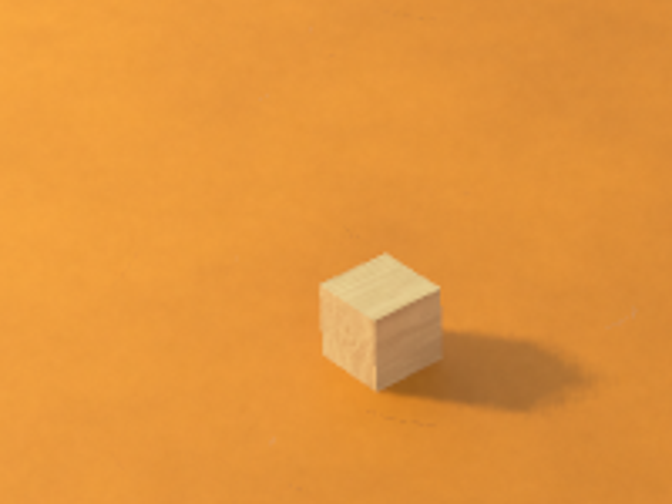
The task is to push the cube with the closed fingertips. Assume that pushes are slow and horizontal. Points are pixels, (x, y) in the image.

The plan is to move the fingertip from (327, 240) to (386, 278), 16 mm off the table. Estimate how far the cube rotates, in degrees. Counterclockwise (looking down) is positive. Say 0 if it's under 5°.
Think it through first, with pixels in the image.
In the image, it goes mostly right.
The center of mass is at (381, 322). Projected to the push's height, it's at (380, 302).
The push's line passes above the center of mass.
Pushing right, above the center of mass, turns it clockwise.
Answer: -24
